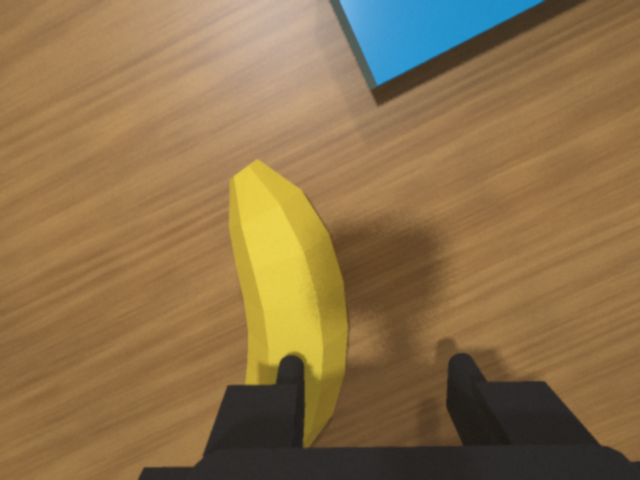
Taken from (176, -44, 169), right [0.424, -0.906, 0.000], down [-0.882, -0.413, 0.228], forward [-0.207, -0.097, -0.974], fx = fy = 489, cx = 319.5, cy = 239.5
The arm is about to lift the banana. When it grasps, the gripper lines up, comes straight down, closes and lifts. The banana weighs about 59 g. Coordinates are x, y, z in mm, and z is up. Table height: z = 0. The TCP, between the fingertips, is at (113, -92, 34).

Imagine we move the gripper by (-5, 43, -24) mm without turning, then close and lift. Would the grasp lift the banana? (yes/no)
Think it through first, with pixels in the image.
Open fingertips: (188, 314) and (313, 312)
Their height above the table: 11 mm
Way in: a finger hits the banana at (323, 348).
Answer: no

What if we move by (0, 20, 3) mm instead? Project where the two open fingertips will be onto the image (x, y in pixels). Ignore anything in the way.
(242, 364) and (388, 362)

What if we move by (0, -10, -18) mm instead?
(333, 369) and (459, 367)

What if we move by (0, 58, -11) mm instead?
(138, 296) and (275, 294)

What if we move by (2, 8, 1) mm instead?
(284, 370) and (427, 369)

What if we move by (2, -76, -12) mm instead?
(509, 446) and (635, 445)

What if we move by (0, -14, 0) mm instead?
(346, 402) and (486, 400)
